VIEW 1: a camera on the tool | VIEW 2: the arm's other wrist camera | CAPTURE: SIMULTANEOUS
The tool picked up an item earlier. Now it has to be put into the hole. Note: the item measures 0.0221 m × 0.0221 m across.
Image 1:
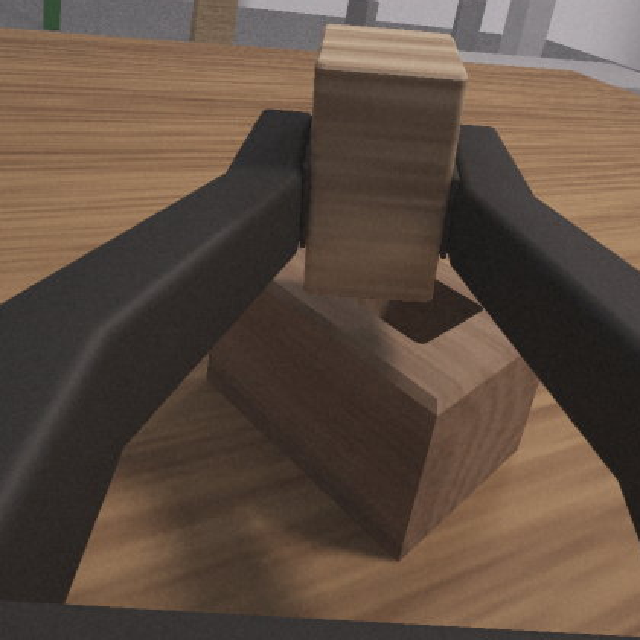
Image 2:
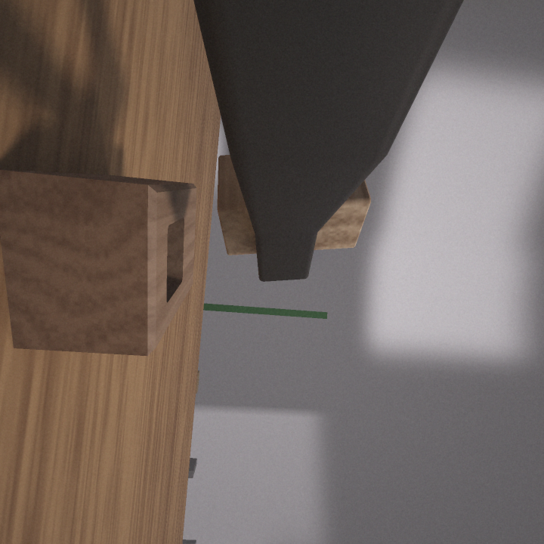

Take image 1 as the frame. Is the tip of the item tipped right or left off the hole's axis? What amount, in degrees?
4 deg right
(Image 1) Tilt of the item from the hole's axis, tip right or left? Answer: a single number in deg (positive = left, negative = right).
-4
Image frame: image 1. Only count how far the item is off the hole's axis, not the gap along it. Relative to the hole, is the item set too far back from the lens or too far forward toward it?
Too far forward toward the lens, 13.6 mm.
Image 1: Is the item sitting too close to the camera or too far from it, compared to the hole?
Too close
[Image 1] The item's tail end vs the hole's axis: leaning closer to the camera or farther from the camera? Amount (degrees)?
8 deg closer
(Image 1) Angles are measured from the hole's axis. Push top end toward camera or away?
away
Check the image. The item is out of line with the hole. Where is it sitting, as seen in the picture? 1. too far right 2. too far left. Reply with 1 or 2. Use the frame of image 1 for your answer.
2
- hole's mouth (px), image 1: x=411, y=298
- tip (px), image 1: x=368, y=261
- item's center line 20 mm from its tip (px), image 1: x=378, y=165
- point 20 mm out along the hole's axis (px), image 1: x=431, y=212
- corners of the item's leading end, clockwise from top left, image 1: x=315, y=225, x=421, y=233, x=429, y=302, x=305, y=293
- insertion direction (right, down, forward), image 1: [-0.18, 0.93, 0.33]
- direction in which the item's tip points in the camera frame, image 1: [-0.08, 0.89, 0.45]
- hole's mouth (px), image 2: x=176, y=257
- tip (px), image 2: x=223, y=207
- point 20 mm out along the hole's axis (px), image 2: x=239, y=262
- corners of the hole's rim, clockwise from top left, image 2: x=167, y=225, x=184, y=217, x=182, y=281, x=166, y=304
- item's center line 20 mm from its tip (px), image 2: x=288, y=203
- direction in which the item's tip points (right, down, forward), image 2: [-1.00, 0.06, -0.03]
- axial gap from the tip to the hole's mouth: 13.6 mm
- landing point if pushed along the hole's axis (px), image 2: x=177, y=202
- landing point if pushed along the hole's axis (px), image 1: x=355, y=323
